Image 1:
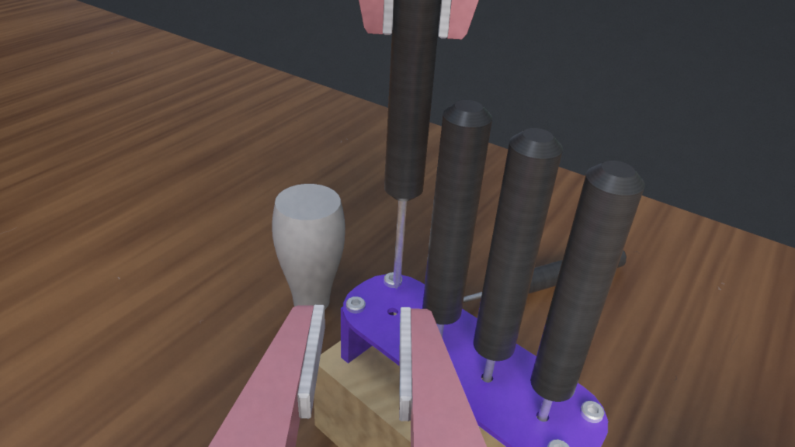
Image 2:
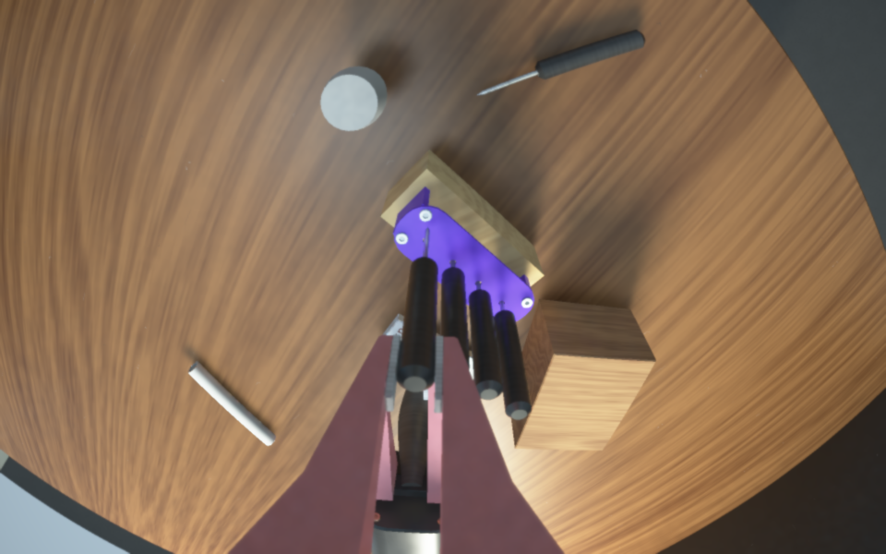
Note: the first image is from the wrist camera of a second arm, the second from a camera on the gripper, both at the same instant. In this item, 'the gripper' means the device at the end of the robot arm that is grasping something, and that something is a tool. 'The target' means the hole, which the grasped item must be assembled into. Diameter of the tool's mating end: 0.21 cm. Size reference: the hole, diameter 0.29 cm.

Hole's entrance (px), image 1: (392, 311)
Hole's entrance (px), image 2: (426, 240)
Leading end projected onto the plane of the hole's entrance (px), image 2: (427, 225)
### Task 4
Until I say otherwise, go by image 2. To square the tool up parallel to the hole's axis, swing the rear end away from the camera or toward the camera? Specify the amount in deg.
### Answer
1° away
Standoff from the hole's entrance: 0.18 cm
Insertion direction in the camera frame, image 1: [-0.05, 0.81, 0.59]
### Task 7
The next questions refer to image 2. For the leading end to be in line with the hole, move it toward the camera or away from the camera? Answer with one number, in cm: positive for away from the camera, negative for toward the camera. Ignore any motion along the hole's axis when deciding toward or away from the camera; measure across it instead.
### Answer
+0.70
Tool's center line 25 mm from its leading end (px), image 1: (401, 211)
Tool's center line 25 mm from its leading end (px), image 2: (425, 258)
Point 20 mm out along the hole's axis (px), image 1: (396, 251)
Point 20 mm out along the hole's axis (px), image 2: (423, 266)
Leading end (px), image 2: (427, 227)
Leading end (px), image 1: (396, 288)
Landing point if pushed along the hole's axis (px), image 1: (395, 293)
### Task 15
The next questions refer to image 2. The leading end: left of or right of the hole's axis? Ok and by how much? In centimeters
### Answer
0.03 cm right
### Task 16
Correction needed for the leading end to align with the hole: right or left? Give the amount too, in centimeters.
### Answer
0.03 cm left
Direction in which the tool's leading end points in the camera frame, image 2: [0.01, -0.53, 0.85]
